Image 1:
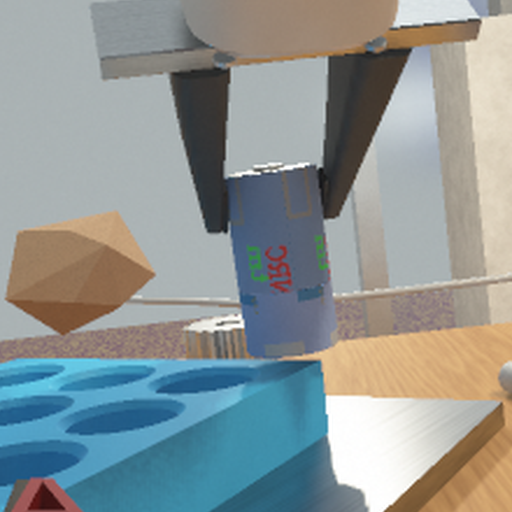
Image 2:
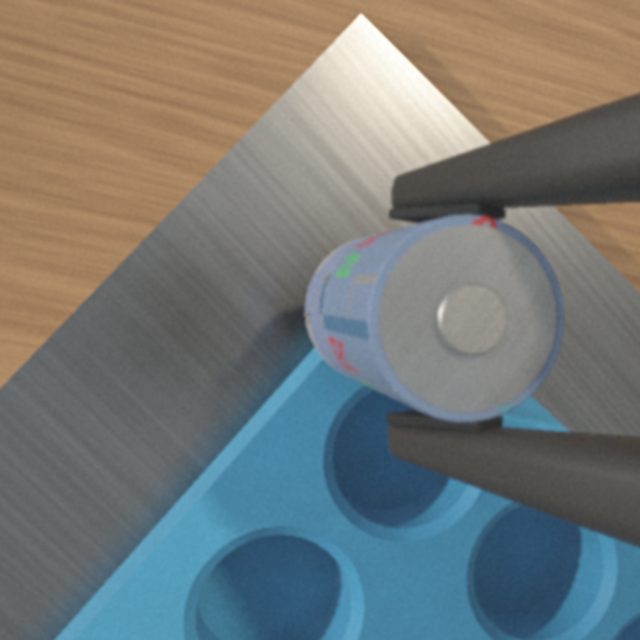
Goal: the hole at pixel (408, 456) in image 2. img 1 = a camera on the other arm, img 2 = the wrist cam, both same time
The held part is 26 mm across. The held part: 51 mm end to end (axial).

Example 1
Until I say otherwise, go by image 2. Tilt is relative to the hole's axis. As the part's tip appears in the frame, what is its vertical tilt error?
Tip tilted up

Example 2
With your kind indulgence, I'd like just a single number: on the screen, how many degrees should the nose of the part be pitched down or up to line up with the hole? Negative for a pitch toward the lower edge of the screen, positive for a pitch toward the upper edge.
-2°

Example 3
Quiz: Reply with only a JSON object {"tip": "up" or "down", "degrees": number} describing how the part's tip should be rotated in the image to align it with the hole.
{"tip": "down", "degrees": 2}

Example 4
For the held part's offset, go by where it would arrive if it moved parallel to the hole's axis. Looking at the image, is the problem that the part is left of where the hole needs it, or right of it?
It's left of it.

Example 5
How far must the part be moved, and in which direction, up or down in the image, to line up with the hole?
27.0 mm down

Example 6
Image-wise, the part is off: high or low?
High

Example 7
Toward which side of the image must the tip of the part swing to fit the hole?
Right
